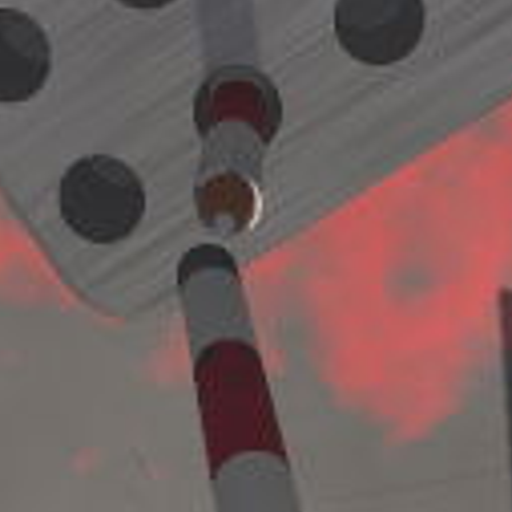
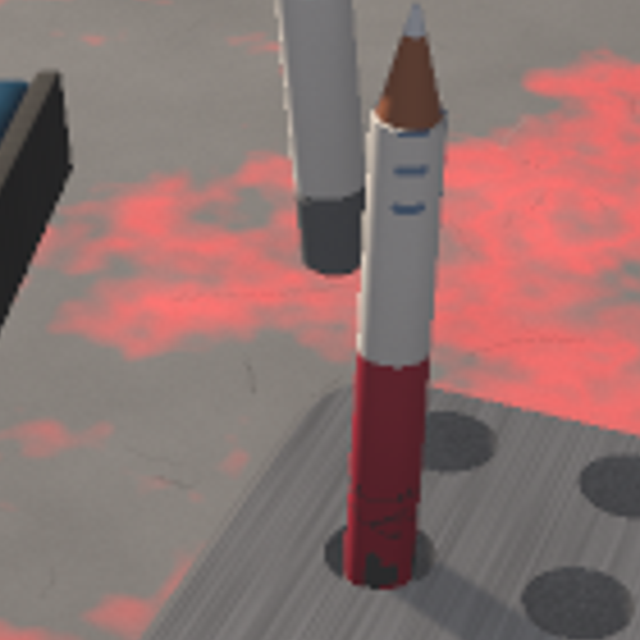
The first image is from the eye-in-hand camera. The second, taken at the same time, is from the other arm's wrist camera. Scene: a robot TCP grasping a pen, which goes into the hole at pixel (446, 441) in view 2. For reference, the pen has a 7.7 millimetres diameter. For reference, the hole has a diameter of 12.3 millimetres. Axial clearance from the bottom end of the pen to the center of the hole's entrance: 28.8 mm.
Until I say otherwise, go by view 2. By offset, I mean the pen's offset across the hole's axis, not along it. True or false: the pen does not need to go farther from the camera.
False
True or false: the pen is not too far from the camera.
True
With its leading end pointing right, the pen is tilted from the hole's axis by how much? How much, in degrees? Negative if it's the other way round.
7
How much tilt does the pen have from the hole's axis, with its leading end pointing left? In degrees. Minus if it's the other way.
-7
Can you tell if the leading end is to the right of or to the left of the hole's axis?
left
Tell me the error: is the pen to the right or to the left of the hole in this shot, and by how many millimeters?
To the left, 13.5 millimeters
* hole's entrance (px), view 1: (101, 199)
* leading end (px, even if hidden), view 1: (206, 271)
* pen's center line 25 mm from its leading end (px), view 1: (222, 342)
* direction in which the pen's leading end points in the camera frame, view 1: [-0.11, -0.50, 0.86]
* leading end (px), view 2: (337, 262)
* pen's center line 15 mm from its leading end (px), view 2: (326, 142)
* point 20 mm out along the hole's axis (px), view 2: (457, 297)
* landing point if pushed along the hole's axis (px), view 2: (326, 478)
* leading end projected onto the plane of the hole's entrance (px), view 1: (214, 216)
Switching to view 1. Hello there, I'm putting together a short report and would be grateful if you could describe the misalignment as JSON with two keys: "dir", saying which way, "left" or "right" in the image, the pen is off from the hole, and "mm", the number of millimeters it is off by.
{"dir": "right", "mm": 15.8}
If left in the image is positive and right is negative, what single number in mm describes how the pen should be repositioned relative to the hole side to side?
+15.8 mm
